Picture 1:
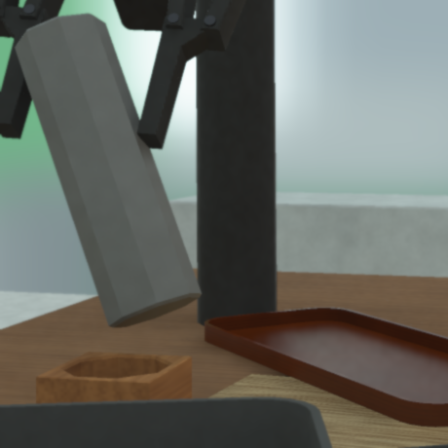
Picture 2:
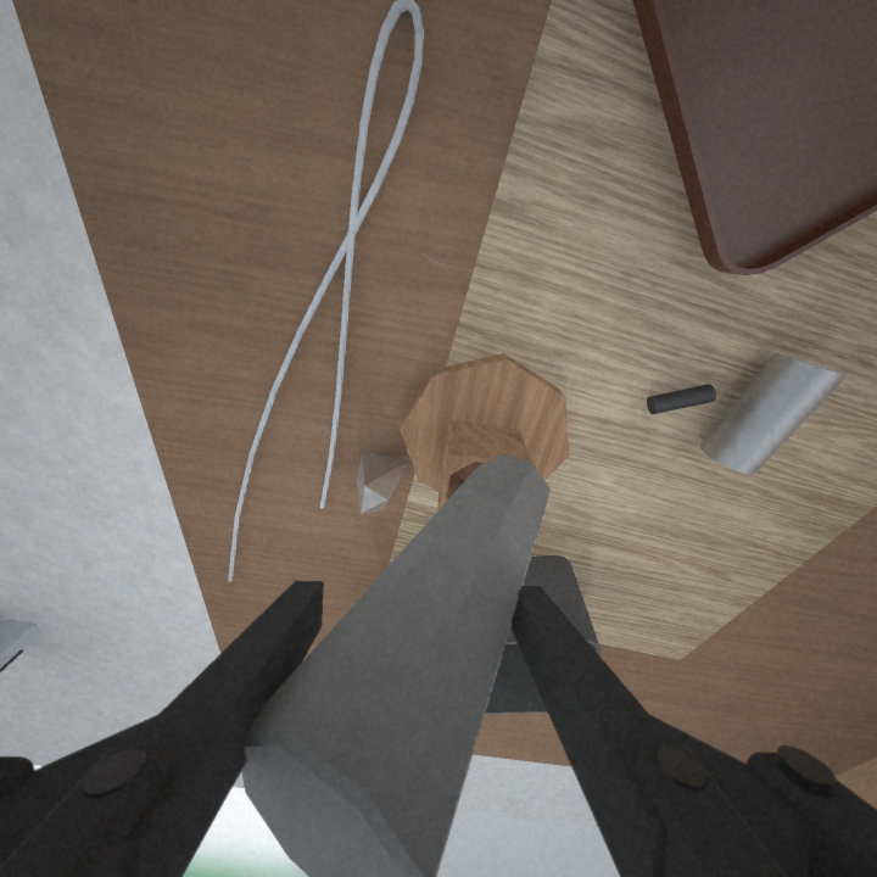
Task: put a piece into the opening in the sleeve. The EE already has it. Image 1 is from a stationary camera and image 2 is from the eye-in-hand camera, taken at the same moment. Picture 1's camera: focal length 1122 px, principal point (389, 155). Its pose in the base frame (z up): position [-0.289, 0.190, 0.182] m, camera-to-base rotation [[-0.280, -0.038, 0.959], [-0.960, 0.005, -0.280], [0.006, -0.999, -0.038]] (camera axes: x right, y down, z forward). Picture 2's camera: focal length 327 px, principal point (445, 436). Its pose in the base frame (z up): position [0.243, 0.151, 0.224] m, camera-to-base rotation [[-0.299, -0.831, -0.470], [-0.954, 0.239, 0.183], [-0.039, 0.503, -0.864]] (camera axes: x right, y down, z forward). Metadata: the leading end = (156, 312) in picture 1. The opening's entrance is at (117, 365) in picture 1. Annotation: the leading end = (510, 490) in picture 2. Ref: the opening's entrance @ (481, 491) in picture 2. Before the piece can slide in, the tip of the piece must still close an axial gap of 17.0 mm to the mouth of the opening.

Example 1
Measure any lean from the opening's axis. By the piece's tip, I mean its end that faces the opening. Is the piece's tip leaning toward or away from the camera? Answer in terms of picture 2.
It's leaning away from the camera.

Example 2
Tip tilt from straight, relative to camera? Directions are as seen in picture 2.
16° away from the camera.
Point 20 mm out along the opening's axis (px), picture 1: (116, 311)
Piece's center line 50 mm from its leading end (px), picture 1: (114, 191)

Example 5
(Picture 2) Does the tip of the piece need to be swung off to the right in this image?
No.

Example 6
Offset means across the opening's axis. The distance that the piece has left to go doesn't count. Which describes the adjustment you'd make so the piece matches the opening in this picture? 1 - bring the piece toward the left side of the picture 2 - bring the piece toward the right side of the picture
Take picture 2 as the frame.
1
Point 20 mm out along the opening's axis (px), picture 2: (484, 519)

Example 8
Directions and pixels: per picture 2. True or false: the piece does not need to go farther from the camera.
False

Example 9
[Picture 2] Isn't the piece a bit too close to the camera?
Yes
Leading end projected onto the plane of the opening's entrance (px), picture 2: (505, 468)
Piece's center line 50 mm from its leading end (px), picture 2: (474, 554)
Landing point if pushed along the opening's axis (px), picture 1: (156, 356)

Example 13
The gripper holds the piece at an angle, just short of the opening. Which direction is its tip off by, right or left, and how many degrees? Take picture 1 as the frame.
Right, 18 degrees

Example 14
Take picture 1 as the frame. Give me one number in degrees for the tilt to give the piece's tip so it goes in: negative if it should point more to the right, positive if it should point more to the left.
+18°
